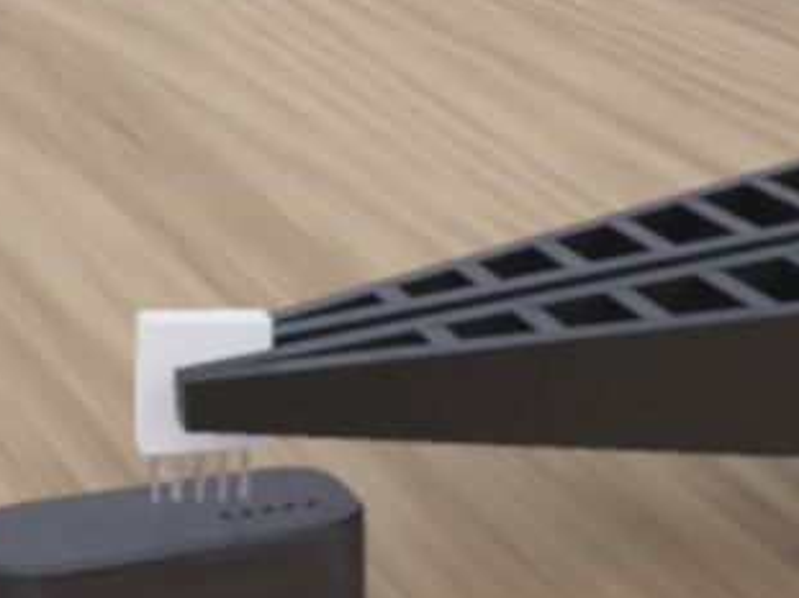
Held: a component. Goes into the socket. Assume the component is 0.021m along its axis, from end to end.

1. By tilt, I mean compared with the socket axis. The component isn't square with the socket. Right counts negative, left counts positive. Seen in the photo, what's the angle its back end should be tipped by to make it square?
5.0°

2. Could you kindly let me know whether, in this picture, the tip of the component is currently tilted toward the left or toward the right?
The tip is tilted toward the left.

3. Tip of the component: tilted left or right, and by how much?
Left by 5.0°

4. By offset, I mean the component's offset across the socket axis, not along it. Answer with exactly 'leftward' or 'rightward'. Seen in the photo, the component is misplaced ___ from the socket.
leftward

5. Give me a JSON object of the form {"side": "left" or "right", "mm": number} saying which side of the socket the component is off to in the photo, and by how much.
{"side": "left", "mm": 7.7}

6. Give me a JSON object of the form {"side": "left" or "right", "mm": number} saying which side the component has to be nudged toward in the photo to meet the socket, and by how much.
{"side": "right", "mm": 7.7}

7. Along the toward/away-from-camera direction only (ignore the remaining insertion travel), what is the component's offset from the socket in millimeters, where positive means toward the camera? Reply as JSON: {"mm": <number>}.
{"mm": 3.1}

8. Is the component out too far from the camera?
No

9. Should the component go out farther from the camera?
Yes
